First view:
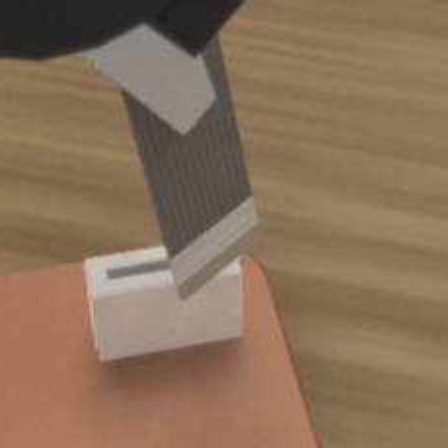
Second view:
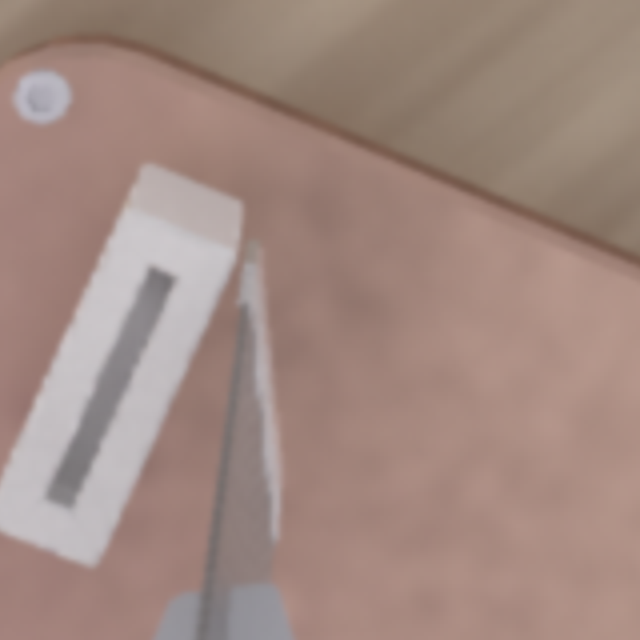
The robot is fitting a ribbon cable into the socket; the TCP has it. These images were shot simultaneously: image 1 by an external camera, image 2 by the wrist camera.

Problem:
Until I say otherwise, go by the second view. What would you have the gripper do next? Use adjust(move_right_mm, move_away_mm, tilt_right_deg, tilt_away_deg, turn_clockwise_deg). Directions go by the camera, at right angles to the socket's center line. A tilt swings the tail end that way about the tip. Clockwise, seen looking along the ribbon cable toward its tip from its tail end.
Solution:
adjust(-9.5, 5.6, 0, -8, 29)
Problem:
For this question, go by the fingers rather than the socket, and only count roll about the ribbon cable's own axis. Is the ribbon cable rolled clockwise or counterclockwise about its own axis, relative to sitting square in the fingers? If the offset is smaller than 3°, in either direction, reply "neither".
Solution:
neither
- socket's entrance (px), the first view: (162, 264)
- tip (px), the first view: (221, 268)
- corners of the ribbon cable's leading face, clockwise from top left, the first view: (179, 299), (258, 236), (262, 238), (182, 302)
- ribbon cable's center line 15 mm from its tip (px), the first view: (205, 204)
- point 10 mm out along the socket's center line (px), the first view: (159, 219)
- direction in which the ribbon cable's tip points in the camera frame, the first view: [0.10, 0.63, 0.77]
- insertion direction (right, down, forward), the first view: [-0.03, 0.69, 0.72]
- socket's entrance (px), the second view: (110, 389)
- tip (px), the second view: (265, 355)
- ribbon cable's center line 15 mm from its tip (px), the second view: (253, 465)
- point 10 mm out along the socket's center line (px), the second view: (95, 437)
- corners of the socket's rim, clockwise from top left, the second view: (149, 266), (177, 278), (71, 512), (43, 500)
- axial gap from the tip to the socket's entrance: 5.8 mm
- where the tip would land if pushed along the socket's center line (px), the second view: (267, 330)
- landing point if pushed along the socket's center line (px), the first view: (221, 294)
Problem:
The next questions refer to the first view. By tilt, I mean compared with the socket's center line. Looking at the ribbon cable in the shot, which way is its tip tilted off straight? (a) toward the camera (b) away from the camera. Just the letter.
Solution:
b
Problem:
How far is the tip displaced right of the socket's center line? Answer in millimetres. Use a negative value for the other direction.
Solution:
8.7
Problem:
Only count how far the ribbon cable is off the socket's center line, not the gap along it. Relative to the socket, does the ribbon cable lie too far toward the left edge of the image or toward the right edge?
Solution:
It lies too far toward the right edge.
